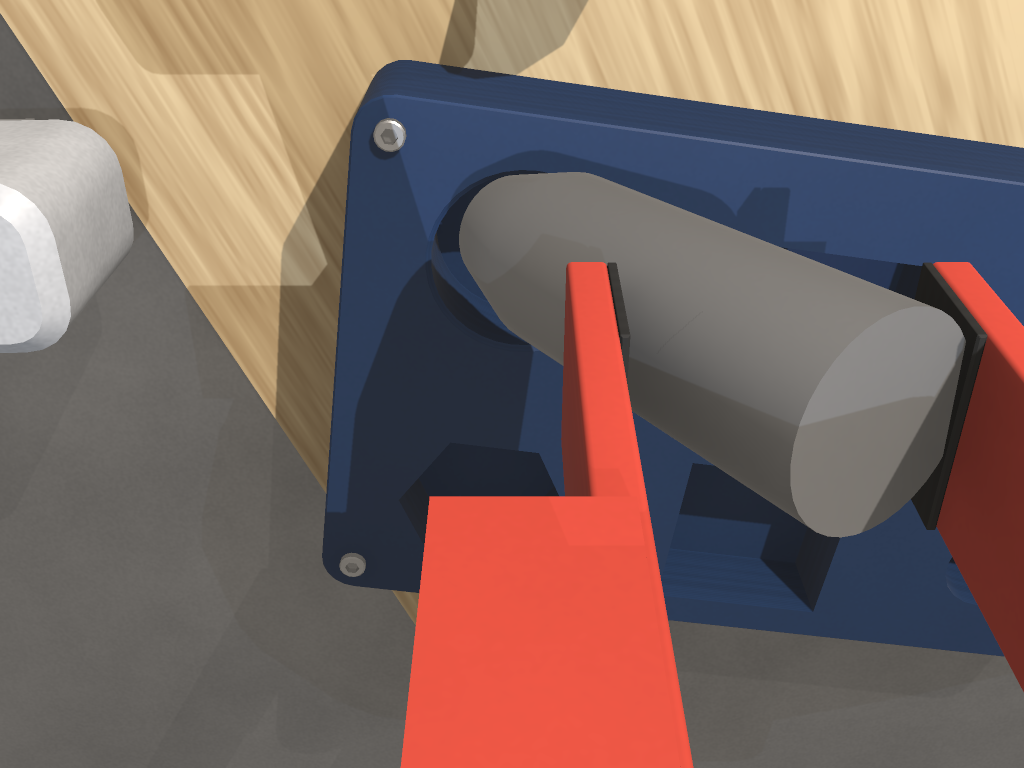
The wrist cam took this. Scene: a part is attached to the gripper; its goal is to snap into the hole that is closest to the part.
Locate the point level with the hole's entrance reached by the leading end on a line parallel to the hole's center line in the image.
[509, 204]

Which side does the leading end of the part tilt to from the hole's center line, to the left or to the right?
left

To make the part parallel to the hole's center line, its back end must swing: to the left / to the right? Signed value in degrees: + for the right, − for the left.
-31

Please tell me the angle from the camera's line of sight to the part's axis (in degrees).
35°

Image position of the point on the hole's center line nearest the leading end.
[524, 295]

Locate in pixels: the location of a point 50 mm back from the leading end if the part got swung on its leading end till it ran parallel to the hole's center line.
[507, 429]

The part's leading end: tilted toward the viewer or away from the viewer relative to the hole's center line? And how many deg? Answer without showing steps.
away, 3°

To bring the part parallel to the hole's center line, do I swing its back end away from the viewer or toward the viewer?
away

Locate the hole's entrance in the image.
[523, 265]

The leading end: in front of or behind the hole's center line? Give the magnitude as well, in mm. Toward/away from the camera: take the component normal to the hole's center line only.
in front, 9.6 mm

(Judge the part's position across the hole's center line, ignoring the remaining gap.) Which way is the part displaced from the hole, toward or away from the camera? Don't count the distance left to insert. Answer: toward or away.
toward

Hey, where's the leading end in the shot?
[509, 231]

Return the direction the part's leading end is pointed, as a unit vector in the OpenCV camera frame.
[-0.52, -0.37, 0.77]
